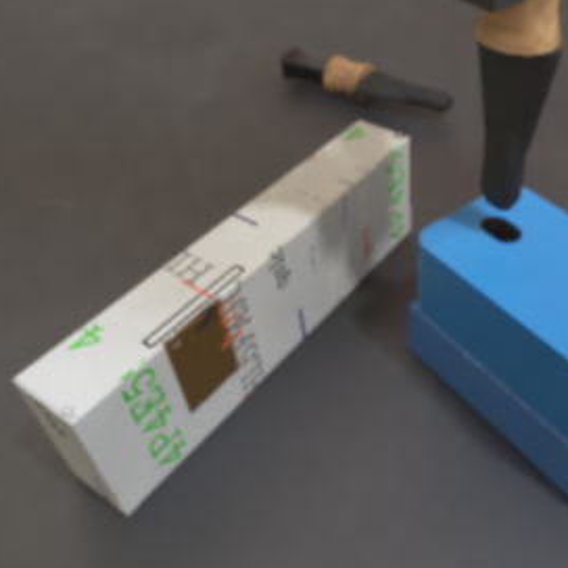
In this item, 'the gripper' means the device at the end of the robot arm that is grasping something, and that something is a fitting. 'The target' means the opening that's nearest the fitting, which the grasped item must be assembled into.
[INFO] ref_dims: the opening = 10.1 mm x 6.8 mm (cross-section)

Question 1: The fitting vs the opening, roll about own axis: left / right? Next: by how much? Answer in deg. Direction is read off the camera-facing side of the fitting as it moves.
0°
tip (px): [499, 202]
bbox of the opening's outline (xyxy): [481, 216, 521, 242]
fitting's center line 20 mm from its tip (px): [507, 123]
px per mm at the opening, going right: 4.4
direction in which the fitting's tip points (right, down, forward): [0.01, 0.75, 0.66]
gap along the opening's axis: 7.6 mm
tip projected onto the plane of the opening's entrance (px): [496, 228]
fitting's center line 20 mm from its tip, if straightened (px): [507, 123]
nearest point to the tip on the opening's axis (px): [503, 203]
